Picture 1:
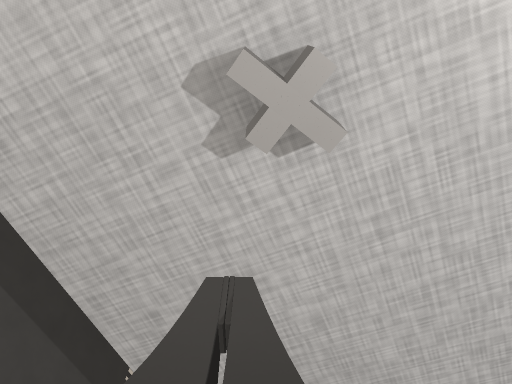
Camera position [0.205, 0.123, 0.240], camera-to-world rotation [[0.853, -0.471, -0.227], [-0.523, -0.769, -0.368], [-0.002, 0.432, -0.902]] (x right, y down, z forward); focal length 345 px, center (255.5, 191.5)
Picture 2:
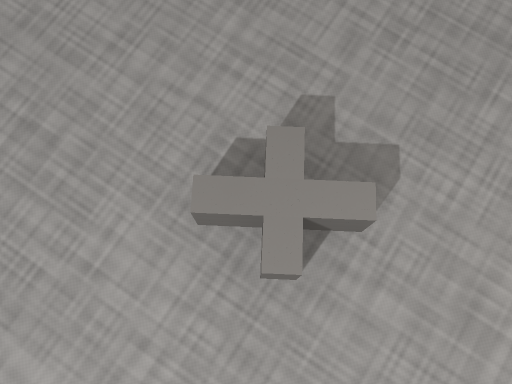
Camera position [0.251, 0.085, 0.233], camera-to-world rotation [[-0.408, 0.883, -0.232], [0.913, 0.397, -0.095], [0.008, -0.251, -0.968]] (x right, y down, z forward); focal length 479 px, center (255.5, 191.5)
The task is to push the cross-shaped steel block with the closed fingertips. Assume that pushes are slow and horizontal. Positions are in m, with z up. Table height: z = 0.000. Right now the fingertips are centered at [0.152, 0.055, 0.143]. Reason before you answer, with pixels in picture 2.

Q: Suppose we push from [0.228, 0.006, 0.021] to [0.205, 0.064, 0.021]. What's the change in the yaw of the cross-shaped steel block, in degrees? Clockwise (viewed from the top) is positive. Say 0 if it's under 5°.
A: Center of mass: [281, 204]
Path: [113, 195] to [250, 200]
The line of the push goes through the center of mass.
That leaves almost no lever to turn it.
Answer: 0
